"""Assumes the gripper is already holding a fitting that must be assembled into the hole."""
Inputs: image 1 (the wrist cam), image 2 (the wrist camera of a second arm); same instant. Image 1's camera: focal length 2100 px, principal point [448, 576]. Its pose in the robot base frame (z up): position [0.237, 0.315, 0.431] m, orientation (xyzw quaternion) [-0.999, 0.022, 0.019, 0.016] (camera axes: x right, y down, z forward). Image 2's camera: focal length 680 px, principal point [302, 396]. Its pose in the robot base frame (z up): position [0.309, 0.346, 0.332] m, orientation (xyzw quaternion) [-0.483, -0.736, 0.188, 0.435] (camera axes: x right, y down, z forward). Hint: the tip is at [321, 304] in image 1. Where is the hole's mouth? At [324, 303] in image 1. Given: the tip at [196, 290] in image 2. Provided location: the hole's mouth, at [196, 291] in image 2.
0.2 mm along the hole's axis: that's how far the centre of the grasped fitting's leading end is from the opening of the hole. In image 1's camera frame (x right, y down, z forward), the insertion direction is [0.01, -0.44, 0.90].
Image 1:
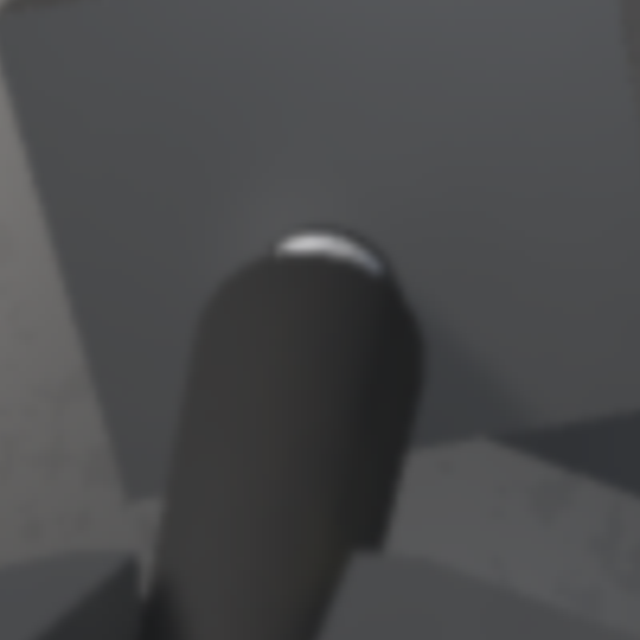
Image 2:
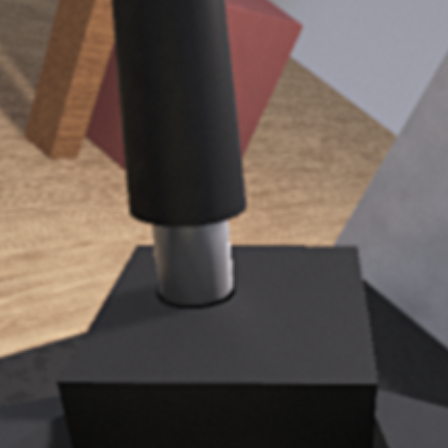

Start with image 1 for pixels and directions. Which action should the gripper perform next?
It's lined up and straight, so slide it straight in.
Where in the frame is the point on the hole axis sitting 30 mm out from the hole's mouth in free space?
[290, 467]
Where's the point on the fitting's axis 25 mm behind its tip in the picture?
[293, 435]
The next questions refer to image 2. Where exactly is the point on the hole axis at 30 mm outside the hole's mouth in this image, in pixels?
[173, 60]
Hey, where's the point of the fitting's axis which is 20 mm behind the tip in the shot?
[182, 145]
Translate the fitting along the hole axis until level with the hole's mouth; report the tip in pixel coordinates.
[196, 290]
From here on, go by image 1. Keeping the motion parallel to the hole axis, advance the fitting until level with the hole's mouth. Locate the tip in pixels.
[321, 303]
